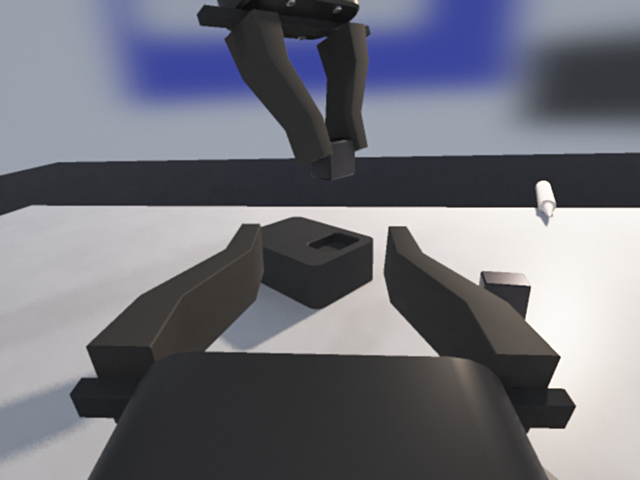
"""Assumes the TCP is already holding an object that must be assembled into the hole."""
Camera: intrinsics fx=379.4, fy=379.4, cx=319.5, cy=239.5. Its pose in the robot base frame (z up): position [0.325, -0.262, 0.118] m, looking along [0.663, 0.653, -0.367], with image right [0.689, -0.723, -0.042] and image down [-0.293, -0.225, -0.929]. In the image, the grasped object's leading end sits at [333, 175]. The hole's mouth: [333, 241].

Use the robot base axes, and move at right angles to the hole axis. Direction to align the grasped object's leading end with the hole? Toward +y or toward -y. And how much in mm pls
0.3 mm -y
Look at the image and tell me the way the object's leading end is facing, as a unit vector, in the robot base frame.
[0.00, 0.00, -1.00]
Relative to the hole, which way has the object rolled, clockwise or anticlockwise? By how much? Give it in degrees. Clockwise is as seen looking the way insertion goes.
0°
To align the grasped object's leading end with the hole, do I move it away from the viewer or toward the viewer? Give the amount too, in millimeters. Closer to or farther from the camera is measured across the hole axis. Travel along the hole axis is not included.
2.0 mm toward
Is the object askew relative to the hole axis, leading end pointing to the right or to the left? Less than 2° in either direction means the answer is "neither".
neither
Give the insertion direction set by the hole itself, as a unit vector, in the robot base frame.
[0.00, 0.00, -1.00]
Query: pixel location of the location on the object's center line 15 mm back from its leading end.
[332, 150]
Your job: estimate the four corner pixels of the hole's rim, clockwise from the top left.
[304, 244], [335, 231], [361, 239], [330, 253]
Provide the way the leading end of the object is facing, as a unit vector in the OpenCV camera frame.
[0.05, 0.93, 0.37]
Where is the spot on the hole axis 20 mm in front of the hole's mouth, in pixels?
[332, 211]
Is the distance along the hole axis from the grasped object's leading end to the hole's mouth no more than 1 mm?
no
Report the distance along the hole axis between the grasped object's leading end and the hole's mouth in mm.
41.5 mm
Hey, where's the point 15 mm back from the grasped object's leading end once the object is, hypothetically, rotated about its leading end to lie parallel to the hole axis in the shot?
[332, 150]
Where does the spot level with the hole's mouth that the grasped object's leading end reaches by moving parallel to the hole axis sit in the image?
[335, 240]
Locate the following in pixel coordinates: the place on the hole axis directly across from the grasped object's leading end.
[331, 176]
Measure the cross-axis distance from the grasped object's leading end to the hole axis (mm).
2.4
